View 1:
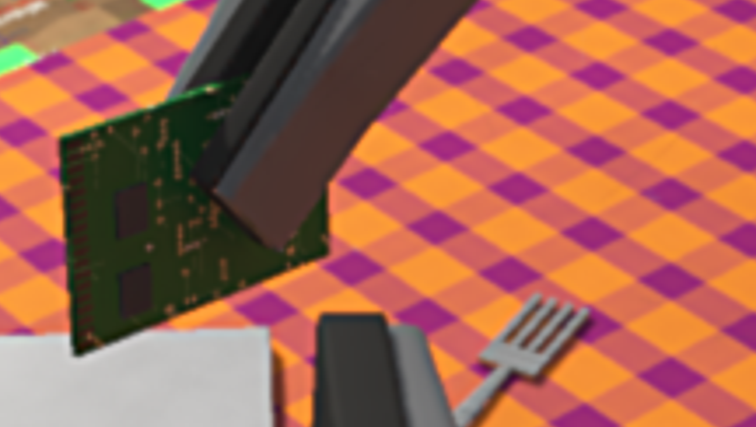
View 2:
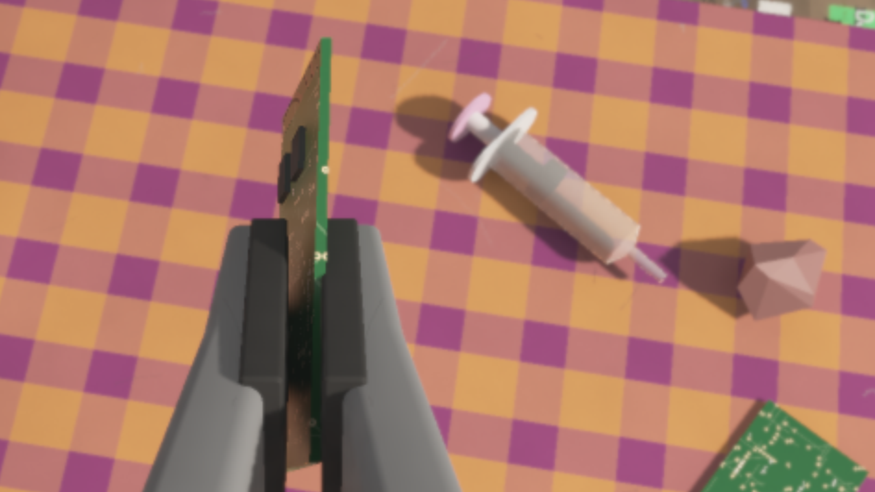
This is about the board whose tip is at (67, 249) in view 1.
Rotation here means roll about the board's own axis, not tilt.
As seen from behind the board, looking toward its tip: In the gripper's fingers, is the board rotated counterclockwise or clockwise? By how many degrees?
Clockwise, 10 degrees

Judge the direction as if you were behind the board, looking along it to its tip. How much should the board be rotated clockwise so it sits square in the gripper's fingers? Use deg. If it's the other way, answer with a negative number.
-10
